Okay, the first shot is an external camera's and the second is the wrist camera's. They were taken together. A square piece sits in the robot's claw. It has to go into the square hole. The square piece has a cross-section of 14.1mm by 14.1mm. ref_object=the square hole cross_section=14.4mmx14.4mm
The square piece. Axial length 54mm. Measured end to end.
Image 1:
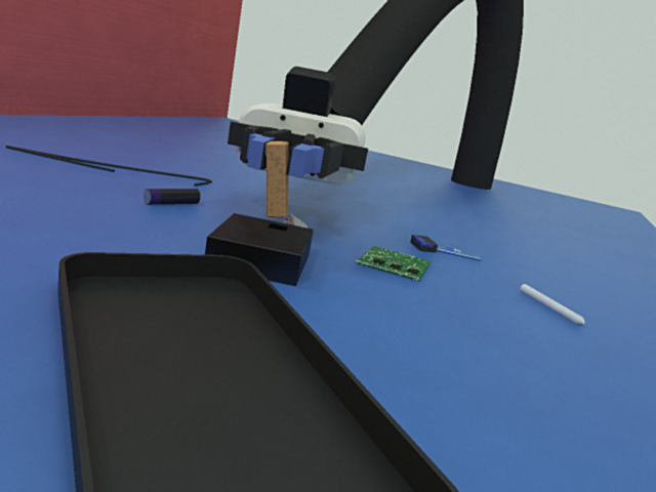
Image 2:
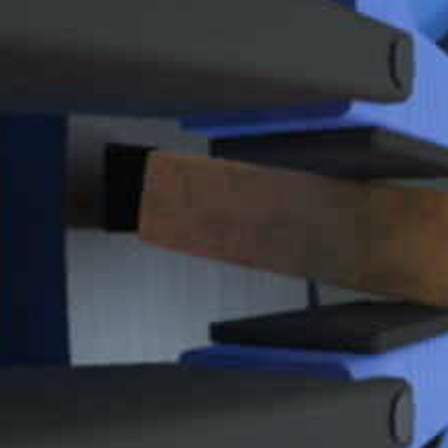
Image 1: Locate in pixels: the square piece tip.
(277, 215)
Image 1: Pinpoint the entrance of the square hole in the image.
(278, 227)
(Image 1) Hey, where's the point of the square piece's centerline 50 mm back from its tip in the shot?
(277, 147)
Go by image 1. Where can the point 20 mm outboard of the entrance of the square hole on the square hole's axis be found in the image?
(282, 201)
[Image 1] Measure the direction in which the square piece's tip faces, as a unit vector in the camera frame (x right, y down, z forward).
[-0.02, 0.96, 0.27]
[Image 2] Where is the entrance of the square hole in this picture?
(133, 188)
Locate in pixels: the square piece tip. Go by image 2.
(168, 198)
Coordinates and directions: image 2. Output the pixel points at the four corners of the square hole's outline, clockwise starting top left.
(103, 140), (162, 148), (161, 232), (102, 233)
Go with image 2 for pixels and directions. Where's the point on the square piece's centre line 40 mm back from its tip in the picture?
(392, 238)
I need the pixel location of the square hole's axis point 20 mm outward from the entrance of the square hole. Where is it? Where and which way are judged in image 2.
(227, 184)
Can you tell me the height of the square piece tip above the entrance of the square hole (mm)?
8.4 mm
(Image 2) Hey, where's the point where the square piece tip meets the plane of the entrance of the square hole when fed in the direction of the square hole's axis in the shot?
(131, 199)
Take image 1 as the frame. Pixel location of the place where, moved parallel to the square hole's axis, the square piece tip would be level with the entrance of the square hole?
(275, 226)
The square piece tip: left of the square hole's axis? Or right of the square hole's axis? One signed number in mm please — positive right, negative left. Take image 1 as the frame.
-1.7
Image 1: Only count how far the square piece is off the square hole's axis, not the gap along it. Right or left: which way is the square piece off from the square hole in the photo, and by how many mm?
Left, 1.7 mm
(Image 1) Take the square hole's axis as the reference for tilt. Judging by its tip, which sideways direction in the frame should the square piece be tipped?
Left
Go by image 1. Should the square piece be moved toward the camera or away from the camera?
toward the camera
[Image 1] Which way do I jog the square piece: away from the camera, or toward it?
toward
